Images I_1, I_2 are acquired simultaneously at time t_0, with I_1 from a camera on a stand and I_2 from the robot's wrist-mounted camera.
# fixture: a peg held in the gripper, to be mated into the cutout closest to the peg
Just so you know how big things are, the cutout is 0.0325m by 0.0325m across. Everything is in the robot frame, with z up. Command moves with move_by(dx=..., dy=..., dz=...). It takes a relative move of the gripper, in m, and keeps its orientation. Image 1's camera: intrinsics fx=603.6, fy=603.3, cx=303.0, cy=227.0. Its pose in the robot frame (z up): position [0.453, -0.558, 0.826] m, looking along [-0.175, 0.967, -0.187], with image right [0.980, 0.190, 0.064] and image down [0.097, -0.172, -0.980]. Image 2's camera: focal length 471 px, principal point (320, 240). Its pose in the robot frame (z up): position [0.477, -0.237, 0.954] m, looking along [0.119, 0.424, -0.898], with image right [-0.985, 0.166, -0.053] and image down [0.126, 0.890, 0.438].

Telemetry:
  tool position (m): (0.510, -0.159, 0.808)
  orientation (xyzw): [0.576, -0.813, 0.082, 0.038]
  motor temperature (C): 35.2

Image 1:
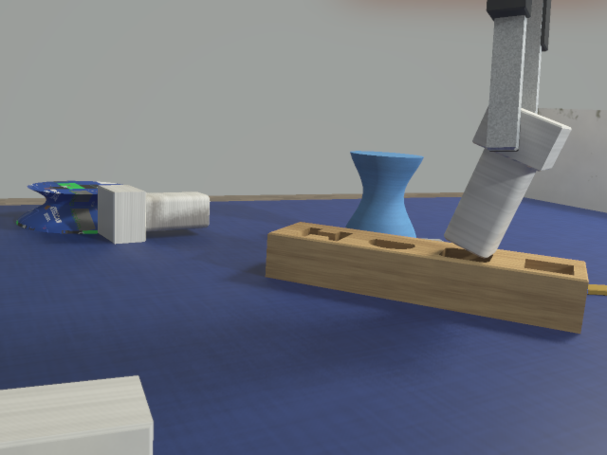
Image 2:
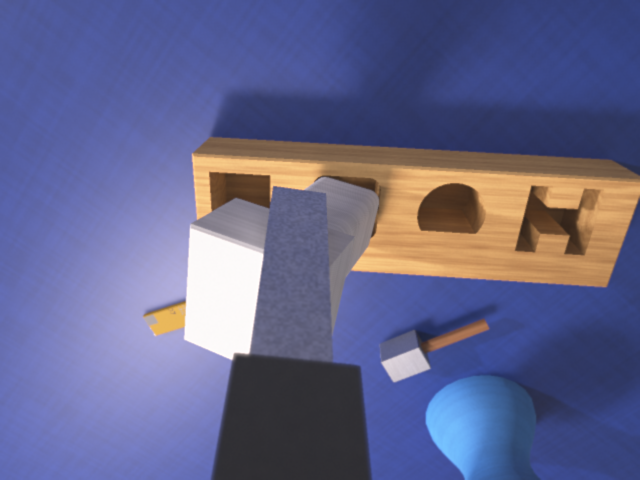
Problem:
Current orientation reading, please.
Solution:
[0.576, -0.813, 0.082, 0.038]
